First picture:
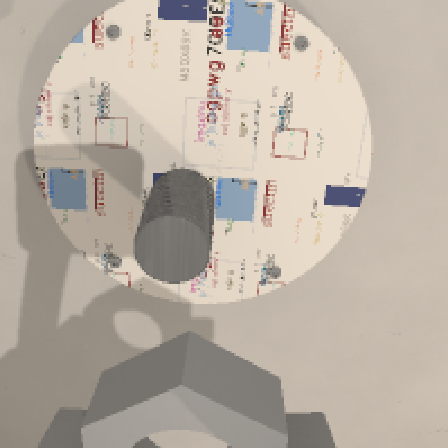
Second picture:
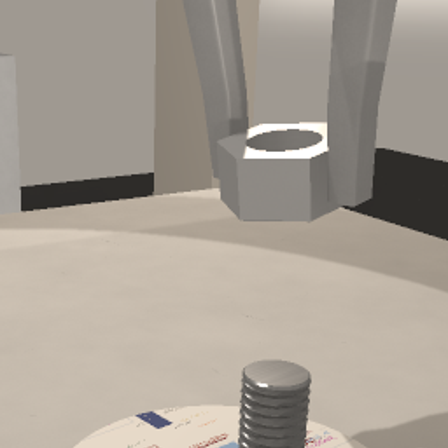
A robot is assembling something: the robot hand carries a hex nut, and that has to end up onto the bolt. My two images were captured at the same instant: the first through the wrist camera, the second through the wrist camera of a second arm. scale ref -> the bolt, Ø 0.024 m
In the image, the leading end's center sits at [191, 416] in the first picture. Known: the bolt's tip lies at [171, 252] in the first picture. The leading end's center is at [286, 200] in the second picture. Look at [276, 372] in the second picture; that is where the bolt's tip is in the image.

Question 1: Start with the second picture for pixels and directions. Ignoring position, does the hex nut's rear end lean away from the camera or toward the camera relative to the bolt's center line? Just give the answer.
toward
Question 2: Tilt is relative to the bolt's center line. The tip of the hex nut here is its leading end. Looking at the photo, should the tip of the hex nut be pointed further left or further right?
It should be pointed further left.
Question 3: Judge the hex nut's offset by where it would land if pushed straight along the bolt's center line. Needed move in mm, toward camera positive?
14.0 mm
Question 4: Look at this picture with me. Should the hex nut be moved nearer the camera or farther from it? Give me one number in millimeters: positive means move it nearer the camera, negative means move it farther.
+14.0 mm
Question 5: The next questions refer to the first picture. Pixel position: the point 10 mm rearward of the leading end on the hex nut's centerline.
[188, 444]
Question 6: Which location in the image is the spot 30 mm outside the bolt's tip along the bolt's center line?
[159, 310]
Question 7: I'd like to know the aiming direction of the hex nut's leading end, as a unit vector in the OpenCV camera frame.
[0.00, -0.31, 0.95]
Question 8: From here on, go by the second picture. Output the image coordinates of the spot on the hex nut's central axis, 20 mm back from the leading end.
[284, 141]
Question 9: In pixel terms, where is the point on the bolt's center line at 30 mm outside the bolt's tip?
[282, 288]
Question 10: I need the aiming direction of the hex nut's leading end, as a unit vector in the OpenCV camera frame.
[0.11, 0.88, 0.45]
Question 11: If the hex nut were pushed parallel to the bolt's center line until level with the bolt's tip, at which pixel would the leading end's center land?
[275, 356]
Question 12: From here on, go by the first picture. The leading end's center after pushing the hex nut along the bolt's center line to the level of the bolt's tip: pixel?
[203, 282]
